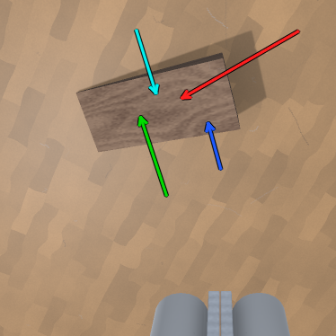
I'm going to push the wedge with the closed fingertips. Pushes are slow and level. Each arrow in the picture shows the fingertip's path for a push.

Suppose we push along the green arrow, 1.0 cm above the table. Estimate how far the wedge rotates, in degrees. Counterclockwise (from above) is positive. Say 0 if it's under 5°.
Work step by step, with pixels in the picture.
The push goes from (166, 195) to (140, 117).
In the picture, it goes mostly up.
The center of mass is at (176, 102).
The push's line passes left of the center of mass.
Pushing up, left of the center of mass, turns it clockwise.
Answer: -32
